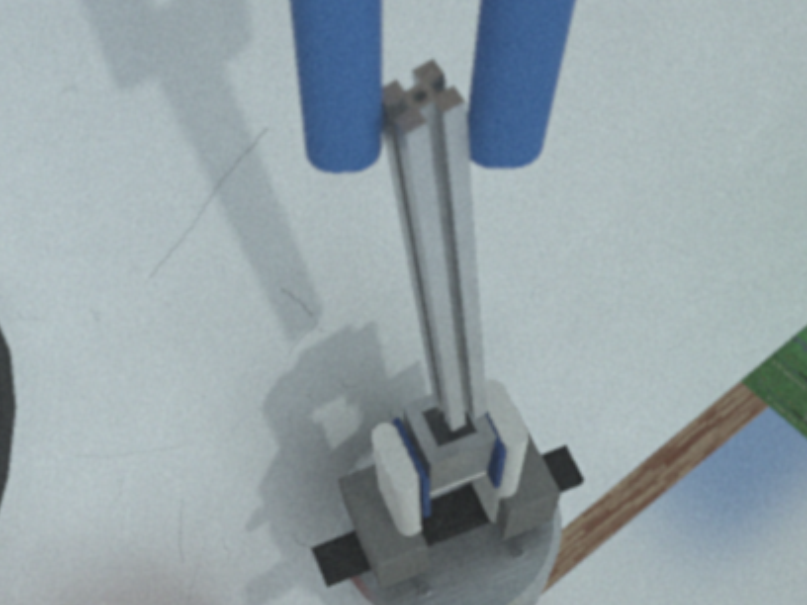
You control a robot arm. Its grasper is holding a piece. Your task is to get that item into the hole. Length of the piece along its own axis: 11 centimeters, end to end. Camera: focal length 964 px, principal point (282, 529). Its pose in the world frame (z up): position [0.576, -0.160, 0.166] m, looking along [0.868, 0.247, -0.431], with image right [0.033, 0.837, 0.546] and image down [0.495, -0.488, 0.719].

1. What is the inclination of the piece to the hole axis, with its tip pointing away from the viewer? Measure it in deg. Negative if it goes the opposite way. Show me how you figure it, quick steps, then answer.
If it were straight, the piece would be seen about 27° from end-on
It's seen about 25° from end-on
Its tail end leans 27 - 25 = 2° toward the viewer, so its tip points away from the viewer
Answer: 2
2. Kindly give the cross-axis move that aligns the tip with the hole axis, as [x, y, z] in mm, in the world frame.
[-0.6, 0.8, -3.9]
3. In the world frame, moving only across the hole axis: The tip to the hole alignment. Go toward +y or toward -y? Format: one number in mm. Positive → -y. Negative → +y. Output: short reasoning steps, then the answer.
Move to the right ≈ -2.2 mm, along [-0.03, 0.70, 0.71]
Move away from the viewer ≈ 3.4 mm, along [-0.19, 0.70, -0.69]
y: -2.2 × 0.7 + 3.4 × 0.7 = 0.8 mm
Answer: -0.8
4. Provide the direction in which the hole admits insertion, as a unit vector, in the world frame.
[0.98, 0.15, -0.11]
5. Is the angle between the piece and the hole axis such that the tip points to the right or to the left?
Right
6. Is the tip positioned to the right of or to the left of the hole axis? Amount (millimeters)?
2.2 mm right
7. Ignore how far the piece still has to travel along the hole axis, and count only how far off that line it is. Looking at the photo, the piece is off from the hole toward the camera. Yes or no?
Yes
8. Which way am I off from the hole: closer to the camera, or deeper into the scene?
Closer to the camera.
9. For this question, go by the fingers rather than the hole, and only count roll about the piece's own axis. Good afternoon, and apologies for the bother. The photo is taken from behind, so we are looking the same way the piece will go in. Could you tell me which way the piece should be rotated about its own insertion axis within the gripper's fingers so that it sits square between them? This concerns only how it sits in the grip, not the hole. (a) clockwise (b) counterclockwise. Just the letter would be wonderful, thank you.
a
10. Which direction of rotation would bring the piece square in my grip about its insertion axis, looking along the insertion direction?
Clockwise
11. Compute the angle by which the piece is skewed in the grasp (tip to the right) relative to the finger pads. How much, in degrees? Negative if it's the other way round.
7
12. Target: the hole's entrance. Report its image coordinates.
(449, 422)
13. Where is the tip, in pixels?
(460, 406)
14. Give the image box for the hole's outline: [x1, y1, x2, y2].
[421, 397, 477, 447]
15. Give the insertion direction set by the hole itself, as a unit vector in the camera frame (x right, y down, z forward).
[0.10, 0.33, 0.94]
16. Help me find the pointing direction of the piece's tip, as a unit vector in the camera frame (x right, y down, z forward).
[0.23, 0.31, 0.92]
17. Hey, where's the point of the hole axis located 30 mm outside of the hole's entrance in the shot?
(457, 368)
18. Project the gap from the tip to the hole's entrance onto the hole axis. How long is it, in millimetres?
17.0 mm
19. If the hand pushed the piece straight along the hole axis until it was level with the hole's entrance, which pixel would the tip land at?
(455, 434)
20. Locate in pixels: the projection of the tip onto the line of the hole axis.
(453, 393)
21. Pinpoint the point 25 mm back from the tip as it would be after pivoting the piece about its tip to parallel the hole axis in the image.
(468, 357)
